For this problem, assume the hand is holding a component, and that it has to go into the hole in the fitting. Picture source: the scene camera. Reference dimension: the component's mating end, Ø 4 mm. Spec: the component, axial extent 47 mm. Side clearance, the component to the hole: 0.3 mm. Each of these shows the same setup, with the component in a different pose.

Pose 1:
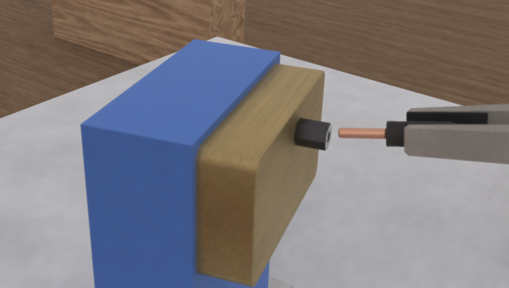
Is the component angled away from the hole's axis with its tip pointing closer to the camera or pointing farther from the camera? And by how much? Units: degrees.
Closer, 1 degree

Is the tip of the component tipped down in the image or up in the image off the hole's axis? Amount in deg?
Down, 9 degrees

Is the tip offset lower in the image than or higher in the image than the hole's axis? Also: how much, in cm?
Higher, 0.22 cm

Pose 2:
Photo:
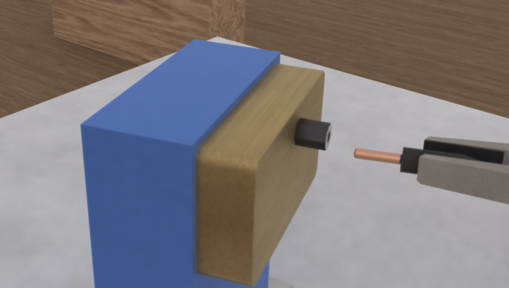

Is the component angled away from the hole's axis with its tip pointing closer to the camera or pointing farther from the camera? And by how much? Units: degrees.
Closer, 1 degree

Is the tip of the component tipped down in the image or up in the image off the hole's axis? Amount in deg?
Down, 3 degrees

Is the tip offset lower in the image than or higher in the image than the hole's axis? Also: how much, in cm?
Lower, 0.42 cm

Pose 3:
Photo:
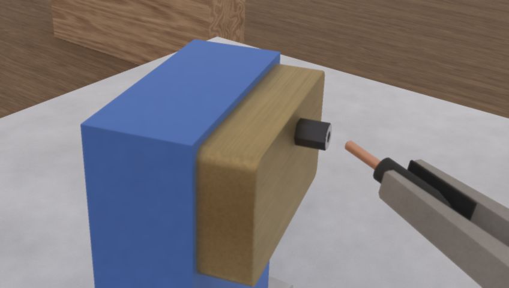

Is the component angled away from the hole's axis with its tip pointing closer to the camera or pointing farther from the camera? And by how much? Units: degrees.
Farther, 25 degrees

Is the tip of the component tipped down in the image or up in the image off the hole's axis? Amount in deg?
Up, 21 degrees

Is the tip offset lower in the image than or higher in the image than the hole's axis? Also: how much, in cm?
Lower, 0.15 cm

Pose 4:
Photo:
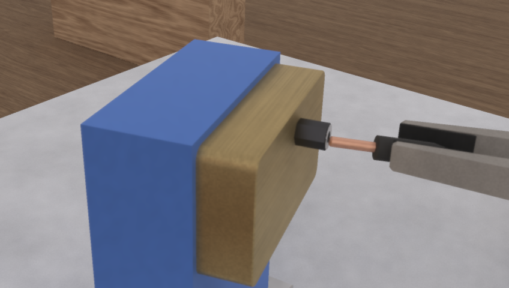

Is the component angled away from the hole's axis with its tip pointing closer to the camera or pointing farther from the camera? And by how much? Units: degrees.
Closer, 22 degrees

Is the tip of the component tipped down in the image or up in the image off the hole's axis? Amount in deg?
Down, 2 degrees

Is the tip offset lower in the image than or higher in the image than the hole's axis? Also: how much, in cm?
Lower, 0.15 cm

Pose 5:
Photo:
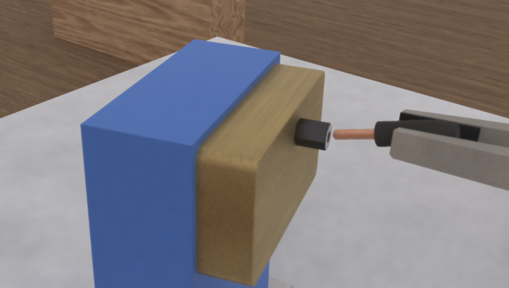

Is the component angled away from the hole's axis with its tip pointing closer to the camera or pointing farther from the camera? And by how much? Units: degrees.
Farther, 16 degrees

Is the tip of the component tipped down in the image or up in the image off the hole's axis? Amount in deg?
Down, 10 degrees

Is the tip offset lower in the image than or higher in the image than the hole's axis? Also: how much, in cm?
Higher, 0.13 cm

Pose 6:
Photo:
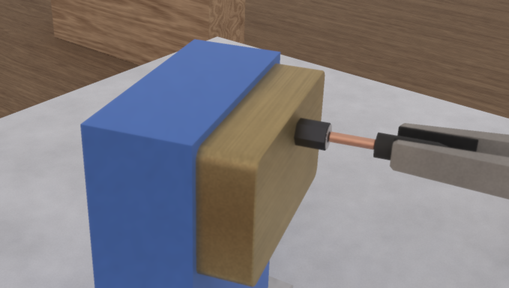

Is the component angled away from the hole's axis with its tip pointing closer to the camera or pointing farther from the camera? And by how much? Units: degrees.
0 degrees

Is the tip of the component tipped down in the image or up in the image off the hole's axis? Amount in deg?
0 degrees

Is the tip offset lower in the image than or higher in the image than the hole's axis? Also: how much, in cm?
Higher, 0.02 cm

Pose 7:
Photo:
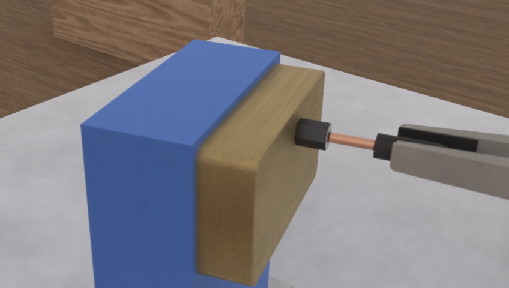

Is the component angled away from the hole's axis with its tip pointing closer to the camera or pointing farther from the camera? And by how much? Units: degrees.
0 degrees

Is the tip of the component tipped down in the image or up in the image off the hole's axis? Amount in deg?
0 degrees

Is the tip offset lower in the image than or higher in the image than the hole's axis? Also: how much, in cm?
0.00 cm

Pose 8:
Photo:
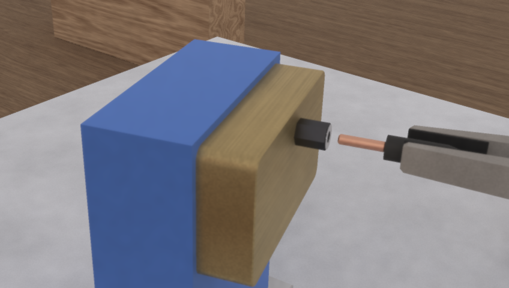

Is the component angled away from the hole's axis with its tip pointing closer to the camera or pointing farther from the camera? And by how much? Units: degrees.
0 degrees

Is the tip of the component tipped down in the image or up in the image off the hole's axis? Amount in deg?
0 degrees

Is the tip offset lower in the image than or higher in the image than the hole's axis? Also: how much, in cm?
0.00 cm
